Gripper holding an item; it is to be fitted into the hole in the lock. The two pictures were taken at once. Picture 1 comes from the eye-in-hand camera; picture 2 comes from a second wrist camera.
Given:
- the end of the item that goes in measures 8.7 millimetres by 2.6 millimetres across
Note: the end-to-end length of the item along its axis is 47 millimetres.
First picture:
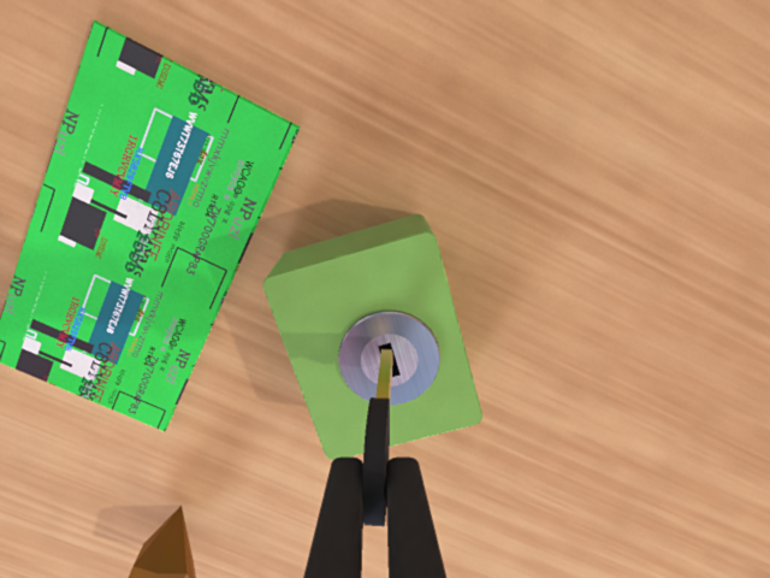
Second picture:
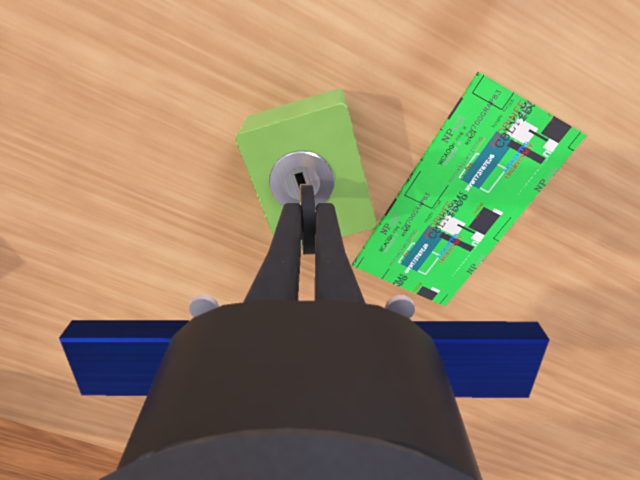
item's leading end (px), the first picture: [387, 358]
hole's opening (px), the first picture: [389, 360]
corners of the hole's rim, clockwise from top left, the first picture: [377, 345], [390, 342], [400, 374], [388, 378]
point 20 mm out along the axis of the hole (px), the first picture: [391, 398]
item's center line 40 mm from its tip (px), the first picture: [376, 475]
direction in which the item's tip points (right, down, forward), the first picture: [0.07, -0.42, 0.90]
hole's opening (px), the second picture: [301, 183]
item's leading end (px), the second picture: [303, 189]
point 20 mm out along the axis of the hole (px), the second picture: [299, 204]
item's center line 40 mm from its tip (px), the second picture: [308, 223]
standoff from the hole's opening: 2.5 mm
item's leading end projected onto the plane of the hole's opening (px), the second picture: [303, 187]
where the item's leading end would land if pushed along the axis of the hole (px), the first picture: [387, 354]
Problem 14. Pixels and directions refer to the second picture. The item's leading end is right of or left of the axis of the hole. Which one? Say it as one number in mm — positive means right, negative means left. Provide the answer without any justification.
0.7
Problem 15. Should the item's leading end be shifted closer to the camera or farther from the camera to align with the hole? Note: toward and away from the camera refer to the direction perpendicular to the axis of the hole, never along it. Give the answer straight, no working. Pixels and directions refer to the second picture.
closer
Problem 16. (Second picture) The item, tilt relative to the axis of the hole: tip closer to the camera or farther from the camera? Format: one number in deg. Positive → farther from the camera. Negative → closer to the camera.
8
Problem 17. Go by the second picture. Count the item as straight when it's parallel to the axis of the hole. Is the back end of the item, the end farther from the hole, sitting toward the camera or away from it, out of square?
Toward the camera
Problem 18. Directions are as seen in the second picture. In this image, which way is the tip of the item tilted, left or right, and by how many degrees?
Left, 4 degrees
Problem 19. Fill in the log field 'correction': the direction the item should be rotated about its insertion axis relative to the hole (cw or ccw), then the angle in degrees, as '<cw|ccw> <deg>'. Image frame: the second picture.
ccw 16
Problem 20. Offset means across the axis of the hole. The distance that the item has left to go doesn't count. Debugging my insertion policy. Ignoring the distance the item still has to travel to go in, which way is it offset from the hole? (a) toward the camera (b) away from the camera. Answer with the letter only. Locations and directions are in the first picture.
a
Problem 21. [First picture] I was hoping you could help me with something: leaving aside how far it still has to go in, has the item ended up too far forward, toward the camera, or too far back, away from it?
forward
